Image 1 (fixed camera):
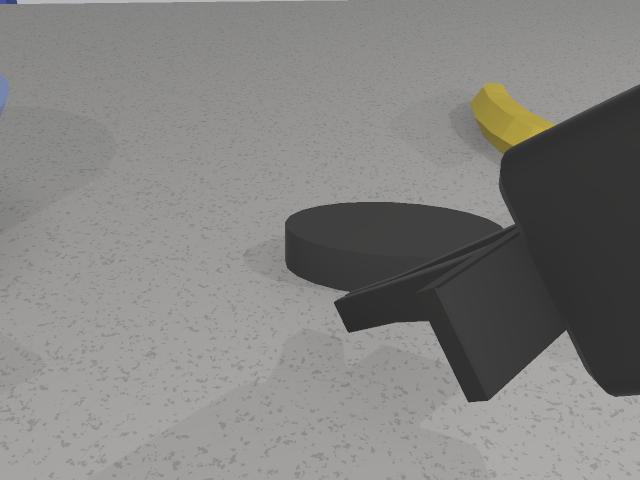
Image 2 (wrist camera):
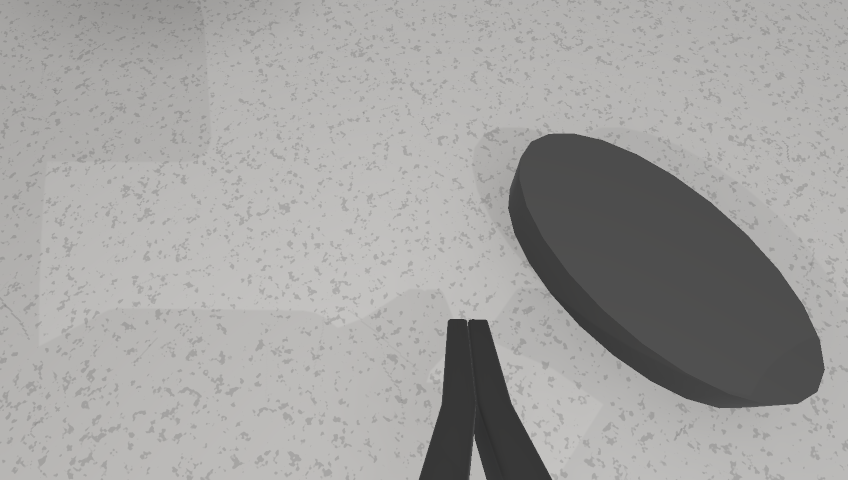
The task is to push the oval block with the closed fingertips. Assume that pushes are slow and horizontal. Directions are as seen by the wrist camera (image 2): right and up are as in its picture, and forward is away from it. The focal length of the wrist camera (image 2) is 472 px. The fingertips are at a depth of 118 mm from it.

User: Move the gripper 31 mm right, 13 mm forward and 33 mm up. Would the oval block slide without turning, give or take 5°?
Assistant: No.

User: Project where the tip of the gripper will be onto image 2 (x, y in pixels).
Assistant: (572, 210)

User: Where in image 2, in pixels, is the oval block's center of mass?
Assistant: (643, 265)

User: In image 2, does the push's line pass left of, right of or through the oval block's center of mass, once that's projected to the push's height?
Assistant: Left of it
